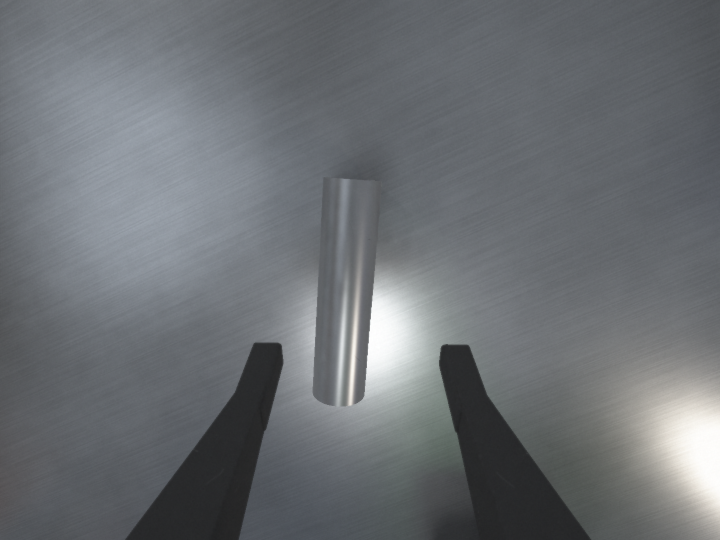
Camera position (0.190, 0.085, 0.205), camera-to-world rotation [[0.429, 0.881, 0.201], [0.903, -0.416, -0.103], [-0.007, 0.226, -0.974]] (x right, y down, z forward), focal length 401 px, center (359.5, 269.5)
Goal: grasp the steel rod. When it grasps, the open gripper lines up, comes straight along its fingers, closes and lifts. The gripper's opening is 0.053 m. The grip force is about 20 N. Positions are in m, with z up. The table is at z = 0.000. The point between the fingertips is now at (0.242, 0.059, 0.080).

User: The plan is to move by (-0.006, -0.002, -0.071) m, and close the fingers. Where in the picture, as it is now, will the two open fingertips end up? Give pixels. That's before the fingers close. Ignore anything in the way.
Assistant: (300, 285) and (404, 286)

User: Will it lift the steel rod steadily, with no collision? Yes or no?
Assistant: Yes

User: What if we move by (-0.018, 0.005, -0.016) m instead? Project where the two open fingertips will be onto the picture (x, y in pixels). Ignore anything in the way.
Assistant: (279, 288) and (424, 289)

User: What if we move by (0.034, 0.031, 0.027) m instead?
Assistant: (416, 451) and (605, 453)

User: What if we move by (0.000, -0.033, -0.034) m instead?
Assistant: (230, 349) and (353, 350)

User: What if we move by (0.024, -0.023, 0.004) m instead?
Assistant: (253, 442) and (407, 444)

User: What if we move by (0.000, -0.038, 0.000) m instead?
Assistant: (186, 396) and (338, 398)

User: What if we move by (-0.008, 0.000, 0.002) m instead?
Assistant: (271, 335) and (431, 337)

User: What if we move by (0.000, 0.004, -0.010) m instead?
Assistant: (298, 337) and (445, 339)
